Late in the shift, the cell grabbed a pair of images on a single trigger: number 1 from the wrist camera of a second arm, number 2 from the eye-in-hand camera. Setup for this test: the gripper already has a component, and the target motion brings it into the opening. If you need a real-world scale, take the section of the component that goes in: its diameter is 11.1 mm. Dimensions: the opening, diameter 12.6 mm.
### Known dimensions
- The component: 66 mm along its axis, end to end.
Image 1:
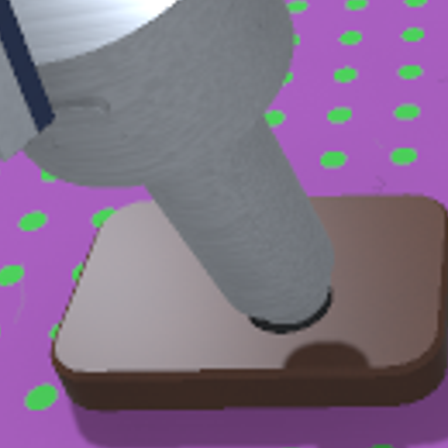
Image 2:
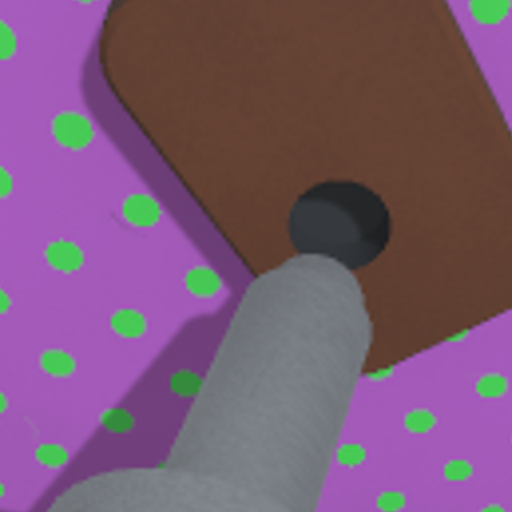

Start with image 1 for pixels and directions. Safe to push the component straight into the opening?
No. Swing the component's rear end 10.1 degrees right and 10.9 degrees away from the camera, pivoting on its leading end. Move the component 0.7 mm left and 5.3 mm away from the camera. Then guide it straight in.
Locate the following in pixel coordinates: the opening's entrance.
(289, 300)
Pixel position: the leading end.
(292, 290)
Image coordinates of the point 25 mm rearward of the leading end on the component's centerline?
(228, 187)
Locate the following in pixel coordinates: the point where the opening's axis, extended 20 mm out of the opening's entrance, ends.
(263, 197)
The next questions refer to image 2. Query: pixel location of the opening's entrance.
(340, 227)
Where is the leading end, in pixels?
(318, 291)
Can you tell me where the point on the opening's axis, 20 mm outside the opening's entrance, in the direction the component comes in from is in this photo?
(347, 323)
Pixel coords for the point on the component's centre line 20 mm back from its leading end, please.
(276, 398)
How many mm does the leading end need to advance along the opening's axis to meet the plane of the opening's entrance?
7.2 mm
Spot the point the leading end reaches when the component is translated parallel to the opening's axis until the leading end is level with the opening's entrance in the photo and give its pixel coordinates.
(317, 258)
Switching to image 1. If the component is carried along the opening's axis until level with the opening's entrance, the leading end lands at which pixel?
(300, 324)
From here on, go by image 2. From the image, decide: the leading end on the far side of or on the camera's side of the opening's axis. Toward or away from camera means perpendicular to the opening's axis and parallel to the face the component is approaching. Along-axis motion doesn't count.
far side
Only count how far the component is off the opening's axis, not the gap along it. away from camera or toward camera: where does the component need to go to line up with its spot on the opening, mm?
toward camera, 4.3 mm
